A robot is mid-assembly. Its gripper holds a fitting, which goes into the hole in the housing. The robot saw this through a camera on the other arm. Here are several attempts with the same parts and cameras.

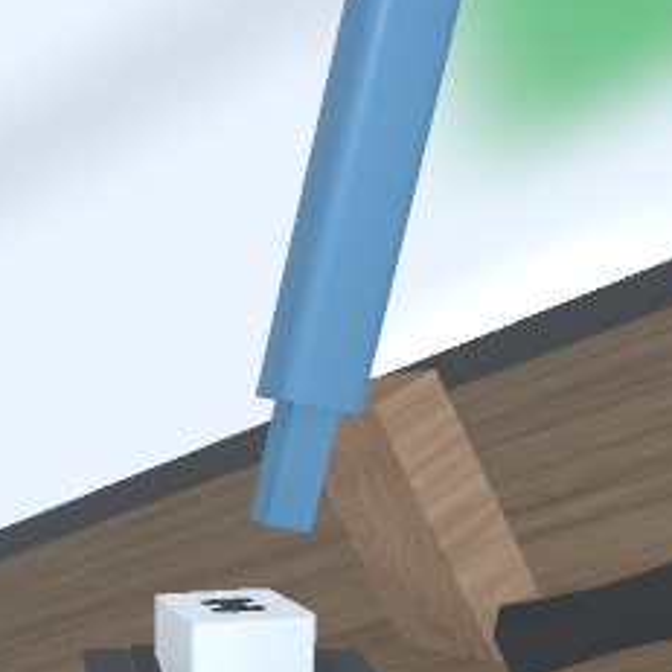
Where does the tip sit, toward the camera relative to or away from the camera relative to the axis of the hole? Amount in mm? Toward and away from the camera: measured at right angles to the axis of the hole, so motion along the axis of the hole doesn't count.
2.1 mm away

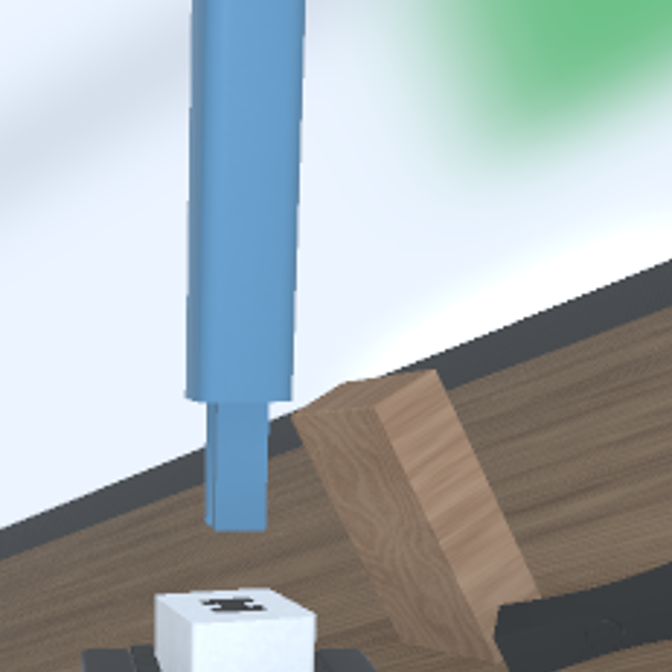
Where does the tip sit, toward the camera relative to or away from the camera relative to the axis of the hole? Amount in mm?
4.4 mm toward

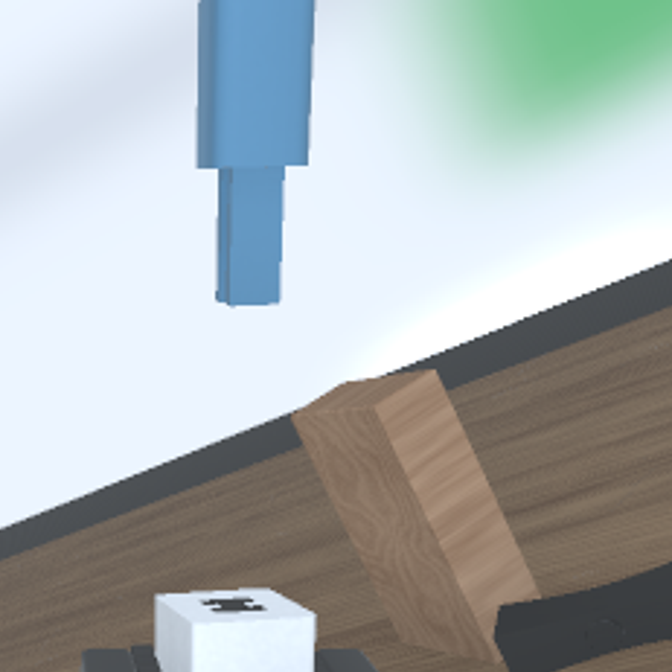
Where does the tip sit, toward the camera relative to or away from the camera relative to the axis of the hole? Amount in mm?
1.5 mm toward

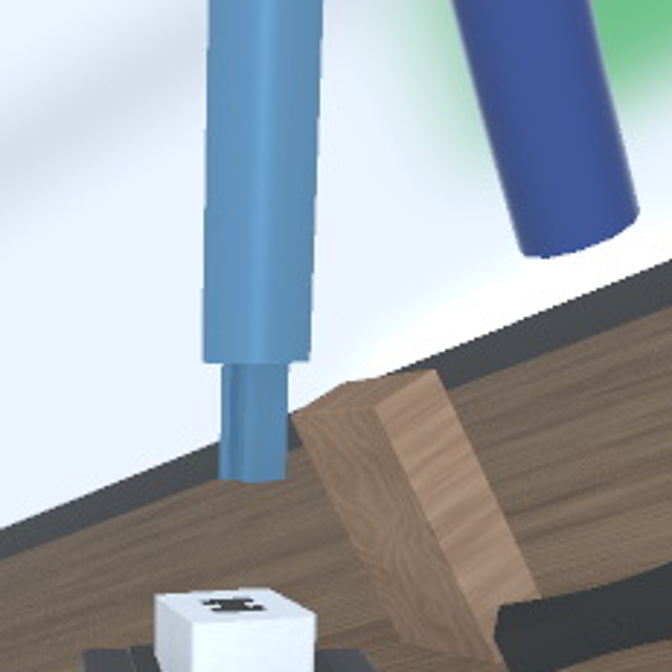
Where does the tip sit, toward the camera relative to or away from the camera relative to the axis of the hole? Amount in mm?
8.2 mm away
